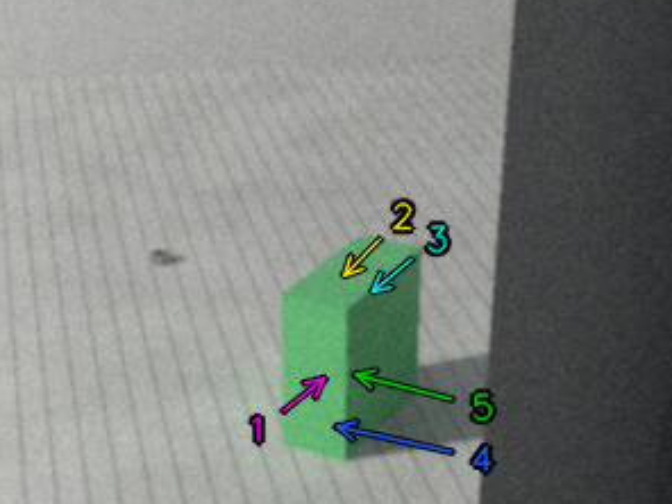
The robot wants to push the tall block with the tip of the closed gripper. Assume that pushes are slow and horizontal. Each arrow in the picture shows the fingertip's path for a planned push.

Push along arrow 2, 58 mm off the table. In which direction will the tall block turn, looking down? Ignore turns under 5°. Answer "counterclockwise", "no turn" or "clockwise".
counterclockwise
